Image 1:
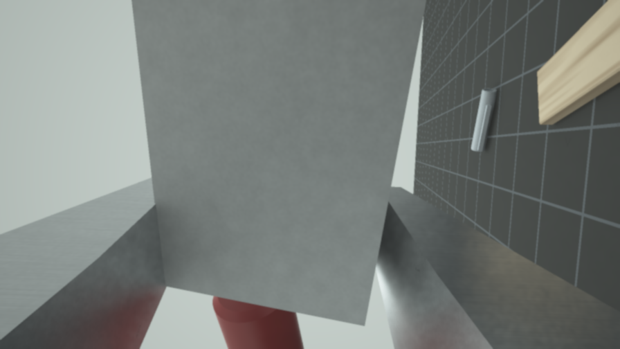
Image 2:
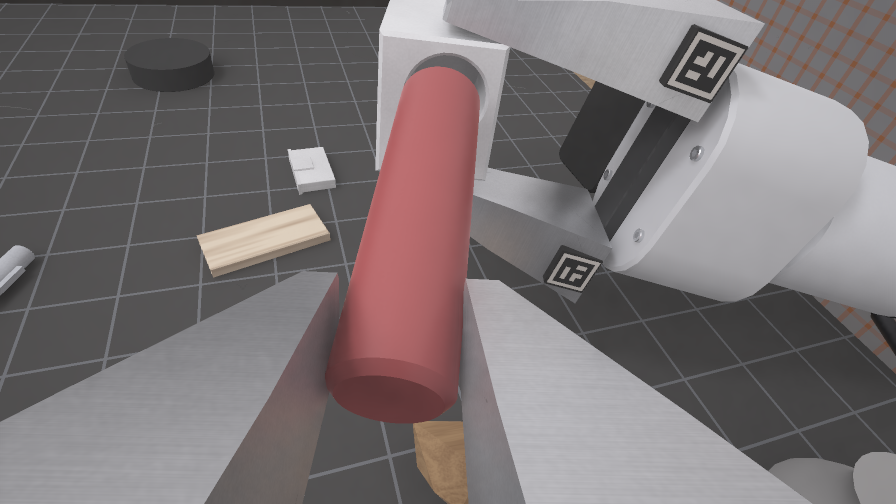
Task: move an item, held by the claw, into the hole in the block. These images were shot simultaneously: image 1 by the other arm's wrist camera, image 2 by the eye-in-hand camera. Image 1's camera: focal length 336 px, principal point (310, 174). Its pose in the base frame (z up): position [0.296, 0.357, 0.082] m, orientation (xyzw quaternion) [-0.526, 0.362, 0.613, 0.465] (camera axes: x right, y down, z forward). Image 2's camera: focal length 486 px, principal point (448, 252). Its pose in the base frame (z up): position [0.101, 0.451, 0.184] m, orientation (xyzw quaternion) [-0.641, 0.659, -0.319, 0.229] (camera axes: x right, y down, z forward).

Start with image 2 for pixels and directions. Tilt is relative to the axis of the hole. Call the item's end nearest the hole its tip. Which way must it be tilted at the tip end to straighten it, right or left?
left

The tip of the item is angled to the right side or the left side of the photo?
It is angled to the right side.

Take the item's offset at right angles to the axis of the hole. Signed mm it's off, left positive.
1.6 mm

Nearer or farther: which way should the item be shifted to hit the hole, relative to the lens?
Farther

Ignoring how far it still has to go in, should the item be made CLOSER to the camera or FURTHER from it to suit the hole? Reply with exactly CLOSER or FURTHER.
FURTHER

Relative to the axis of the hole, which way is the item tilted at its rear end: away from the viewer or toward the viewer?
Away

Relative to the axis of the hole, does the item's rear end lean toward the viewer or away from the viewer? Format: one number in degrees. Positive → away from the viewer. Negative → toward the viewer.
+11.2
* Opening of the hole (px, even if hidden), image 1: (259, 258)
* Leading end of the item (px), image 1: (249, 285)
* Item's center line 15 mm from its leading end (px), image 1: (260, 321)
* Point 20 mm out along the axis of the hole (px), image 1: (258, 313)
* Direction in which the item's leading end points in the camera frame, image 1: [-0.14, -0.89, -0.42]
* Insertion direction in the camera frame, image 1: [0.08, -0.92, -0.39]
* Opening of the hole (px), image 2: (446, 97)
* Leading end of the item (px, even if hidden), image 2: (440, 100)
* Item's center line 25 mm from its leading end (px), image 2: (431, 153)
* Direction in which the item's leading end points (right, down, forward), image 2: [0.09, -0.76, 0.65]
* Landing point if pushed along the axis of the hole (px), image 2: (440, 86)
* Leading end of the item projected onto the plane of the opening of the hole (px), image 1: (250, 252)
